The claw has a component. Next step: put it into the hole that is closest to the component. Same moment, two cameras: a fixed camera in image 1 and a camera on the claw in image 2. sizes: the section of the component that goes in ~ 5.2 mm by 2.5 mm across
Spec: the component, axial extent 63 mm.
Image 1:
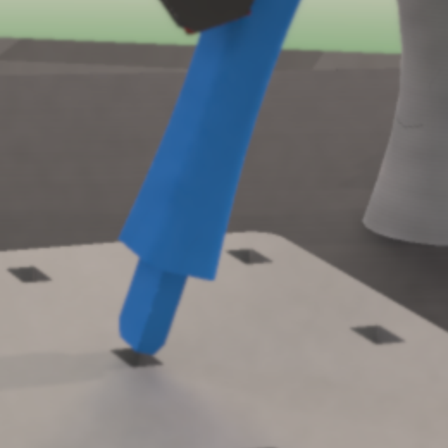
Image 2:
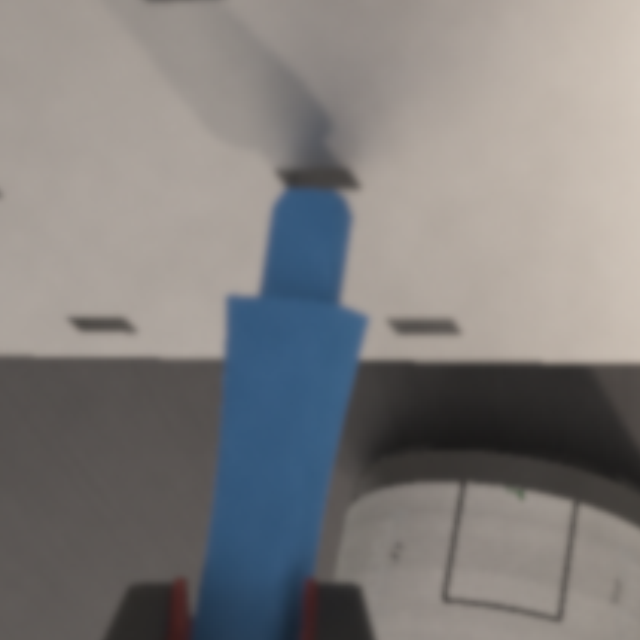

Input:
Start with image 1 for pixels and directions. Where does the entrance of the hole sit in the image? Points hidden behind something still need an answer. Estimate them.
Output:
(136, 357)
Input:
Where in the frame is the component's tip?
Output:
(136, 345)
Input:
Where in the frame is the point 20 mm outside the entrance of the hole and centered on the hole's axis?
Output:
(140, 129)
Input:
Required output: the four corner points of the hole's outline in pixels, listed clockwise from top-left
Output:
(108, 349), (141, 346), (165, 364), (132, 367)
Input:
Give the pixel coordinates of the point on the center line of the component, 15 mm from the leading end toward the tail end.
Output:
(192, 182)
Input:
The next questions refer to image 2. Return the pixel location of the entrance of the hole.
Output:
(318, 179)
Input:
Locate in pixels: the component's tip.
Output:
(315, 192)
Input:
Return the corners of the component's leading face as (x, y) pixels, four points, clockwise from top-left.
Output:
(285, 188), (334, 190), (345, 196), (297, 194)
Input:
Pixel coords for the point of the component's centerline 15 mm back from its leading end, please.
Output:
(283, 405)
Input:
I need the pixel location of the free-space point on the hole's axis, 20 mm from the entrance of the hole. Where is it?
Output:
(260, 443)
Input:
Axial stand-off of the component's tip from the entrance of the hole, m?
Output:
0.0010 m
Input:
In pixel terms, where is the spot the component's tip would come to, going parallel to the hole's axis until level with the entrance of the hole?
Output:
(318, 179)
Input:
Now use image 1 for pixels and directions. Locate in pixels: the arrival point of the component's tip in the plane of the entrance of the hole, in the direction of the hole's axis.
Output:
(136, 357)
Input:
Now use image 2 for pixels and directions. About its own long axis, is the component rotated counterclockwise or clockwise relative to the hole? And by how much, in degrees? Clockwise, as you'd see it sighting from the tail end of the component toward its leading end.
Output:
2° counterclockwise
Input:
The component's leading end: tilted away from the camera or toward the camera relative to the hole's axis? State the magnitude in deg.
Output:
17° toward
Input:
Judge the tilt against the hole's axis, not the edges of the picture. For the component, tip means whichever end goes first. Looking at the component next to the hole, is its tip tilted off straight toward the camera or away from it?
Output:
Its tip is tilted off toward the camera.
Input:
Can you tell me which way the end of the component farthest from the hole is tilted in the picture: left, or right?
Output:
Right
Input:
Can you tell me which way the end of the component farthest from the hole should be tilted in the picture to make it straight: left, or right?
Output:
Left
